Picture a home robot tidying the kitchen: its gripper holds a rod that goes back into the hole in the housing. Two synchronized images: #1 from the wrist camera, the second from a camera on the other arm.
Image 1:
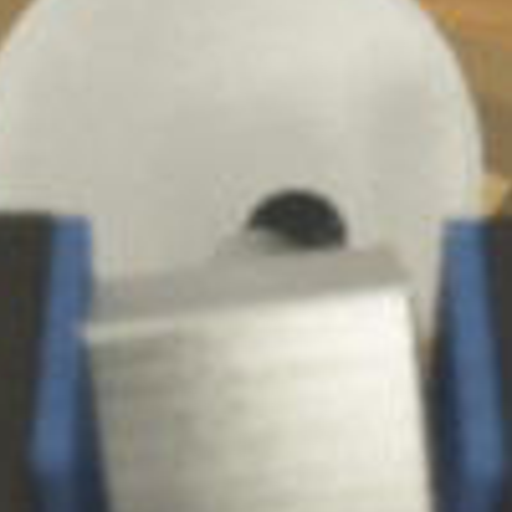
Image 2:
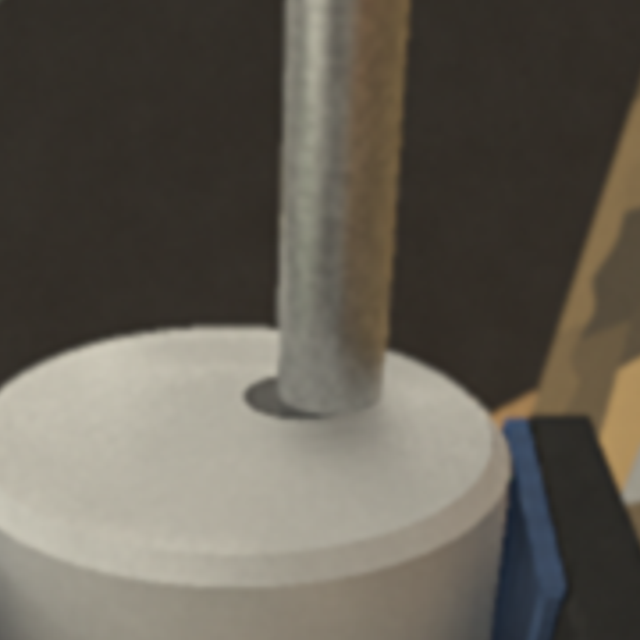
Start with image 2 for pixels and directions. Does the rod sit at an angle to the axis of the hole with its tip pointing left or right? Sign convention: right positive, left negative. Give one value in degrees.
0.0
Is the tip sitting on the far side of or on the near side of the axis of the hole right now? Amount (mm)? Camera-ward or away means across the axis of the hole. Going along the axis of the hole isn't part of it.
Near side, 3.0 mm
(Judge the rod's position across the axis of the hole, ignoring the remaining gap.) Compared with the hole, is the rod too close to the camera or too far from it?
Too close
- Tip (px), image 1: (257, 278)
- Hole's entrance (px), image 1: (295, 242)
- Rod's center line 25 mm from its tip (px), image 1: (259, 342)
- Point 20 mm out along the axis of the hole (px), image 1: (302, 286)
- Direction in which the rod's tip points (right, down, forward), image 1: [-0.01, -0.24, 0.97]
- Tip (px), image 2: (330, 391)
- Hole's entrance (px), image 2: (298, 396)
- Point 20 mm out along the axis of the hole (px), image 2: (307, 115)
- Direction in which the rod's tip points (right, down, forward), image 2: [0.00, 0.86, 0.52]
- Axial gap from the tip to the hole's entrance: 1.8 mm
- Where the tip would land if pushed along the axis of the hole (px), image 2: (328, 415)
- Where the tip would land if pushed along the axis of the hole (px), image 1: (256, 274)
